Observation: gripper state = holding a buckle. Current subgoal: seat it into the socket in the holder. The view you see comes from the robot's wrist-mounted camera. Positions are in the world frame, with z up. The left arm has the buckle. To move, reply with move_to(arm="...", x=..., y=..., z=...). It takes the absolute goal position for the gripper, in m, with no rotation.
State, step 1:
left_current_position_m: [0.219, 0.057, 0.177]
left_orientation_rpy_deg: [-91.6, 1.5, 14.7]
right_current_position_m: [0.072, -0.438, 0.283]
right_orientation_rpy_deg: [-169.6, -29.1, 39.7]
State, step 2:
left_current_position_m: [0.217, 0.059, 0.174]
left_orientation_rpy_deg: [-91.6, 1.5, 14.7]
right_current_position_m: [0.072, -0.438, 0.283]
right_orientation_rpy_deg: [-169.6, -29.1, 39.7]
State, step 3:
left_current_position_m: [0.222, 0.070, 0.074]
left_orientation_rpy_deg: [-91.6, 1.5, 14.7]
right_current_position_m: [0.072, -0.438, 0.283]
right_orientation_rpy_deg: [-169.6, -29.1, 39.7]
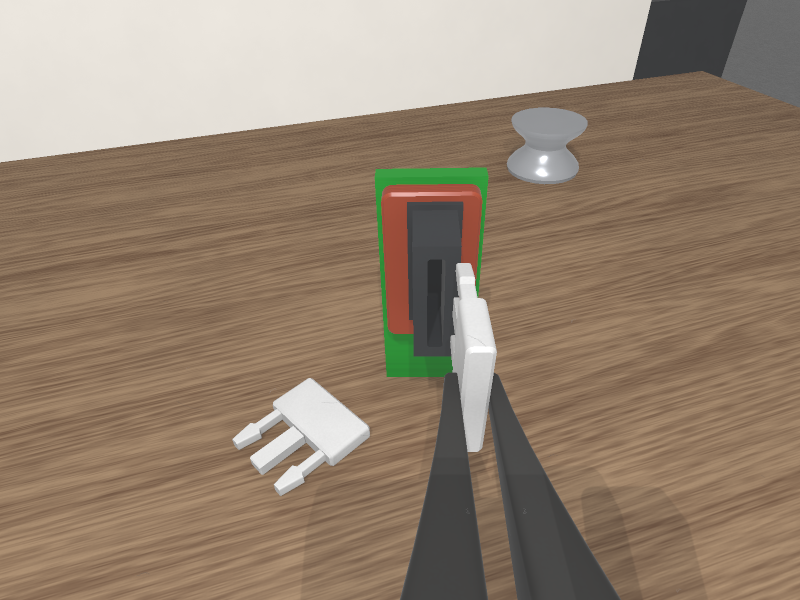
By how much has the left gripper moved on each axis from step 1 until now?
[0.003, 0.013, -0.103]
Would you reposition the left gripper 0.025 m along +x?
move_to(arm="left", x=0.247, y=0.070, z=0.074)
